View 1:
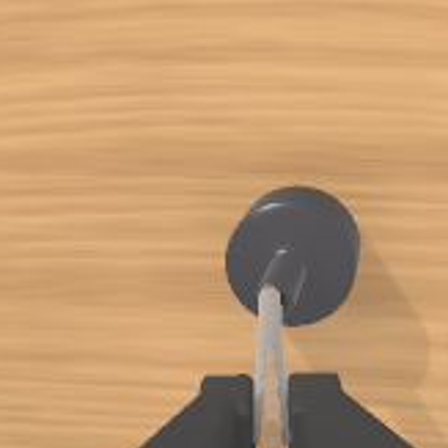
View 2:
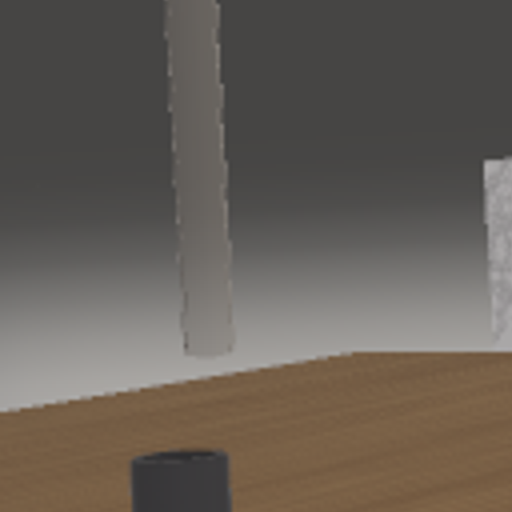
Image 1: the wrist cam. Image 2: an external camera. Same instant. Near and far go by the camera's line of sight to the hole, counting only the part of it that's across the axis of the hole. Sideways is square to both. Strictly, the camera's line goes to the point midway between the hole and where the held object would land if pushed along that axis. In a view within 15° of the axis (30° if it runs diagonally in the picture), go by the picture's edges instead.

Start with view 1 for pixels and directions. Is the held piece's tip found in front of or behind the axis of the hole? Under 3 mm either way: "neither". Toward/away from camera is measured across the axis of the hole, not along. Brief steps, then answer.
View 1: leading end at [269, 297], hole at [272, 303]
View 2: leading end at [209, 350], hole at [179, 455]
Let g be the gap along the axis, d the offset away from view 1's camera, and s the offset to the right in view 1
s ≈ -1.6 mm
In view 1 it looks -1.3 mm out along the axis: 0.38 g + 0.93 d + 0.01 s = -1.3
In view 2 it looks 12.1 mm out along the axis: 0.99 g + 0.11 d - 0.05 s = 12.1
Solving: g = 12.9 mm, d = -6.6 mm
=> in front
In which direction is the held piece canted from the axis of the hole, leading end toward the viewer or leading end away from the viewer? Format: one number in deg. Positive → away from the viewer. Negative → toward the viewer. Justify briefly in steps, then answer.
Leading end at [269, 297]
50 mm back along its center line: [270, 343]
If it were straight, that would be at [235, 372]
The difference has a component of 37.5 px toward the viewer
At about 4.01 px/mm, that's 37.5 / 4.01 = 9.4 mm
Its rear end leans asin(9.4 / 50) = 11° that way, so its leading end points away from the viewer
=> 11
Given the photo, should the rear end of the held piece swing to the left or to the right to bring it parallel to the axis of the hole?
left
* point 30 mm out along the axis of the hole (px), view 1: [255, 343]
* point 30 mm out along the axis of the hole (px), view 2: [167, 207]
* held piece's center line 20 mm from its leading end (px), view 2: [200, 186]
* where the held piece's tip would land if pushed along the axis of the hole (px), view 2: [214, 458]
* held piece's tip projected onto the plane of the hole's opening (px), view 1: [276, 282]
